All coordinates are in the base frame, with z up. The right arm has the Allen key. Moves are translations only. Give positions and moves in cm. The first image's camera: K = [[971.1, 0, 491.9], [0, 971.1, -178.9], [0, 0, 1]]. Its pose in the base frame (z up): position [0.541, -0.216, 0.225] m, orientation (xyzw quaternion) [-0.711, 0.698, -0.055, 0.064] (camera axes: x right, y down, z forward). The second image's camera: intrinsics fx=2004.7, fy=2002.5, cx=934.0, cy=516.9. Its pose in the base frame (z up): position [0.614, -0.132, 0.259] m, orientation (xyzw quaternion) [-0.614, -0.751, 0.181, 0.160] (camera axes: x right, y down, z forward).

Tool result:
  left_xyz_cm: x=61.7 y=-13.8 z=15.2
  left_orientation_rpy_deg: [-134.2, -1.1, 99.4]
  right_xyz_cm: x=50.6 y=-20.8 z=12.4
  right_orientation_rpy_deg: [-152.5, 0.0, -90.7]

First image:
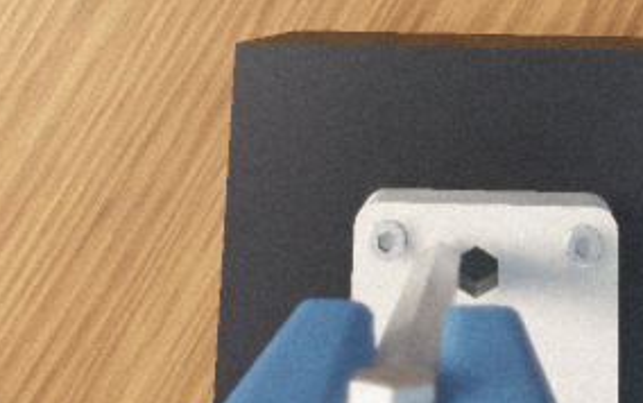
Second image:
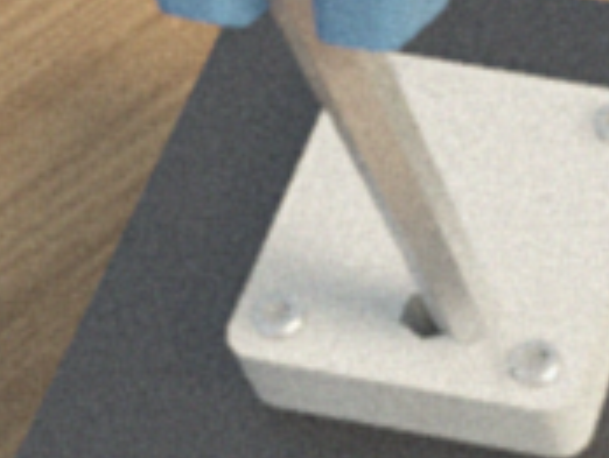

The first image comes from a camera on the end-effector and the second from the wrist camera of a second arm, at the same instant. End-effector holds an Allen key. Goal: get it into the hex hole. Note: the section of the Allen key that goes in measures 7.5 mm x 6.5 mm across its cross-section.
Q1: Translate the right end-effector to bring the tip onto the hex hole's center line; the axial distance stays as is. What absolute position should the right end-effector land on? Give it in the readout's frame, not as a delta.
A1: x=50.5 y=-21.4 z=12.4
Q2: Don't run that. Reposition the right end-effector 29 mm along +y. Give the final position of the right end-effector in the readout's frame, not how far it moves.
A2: x=50.6 y=-17.9 z=12.4
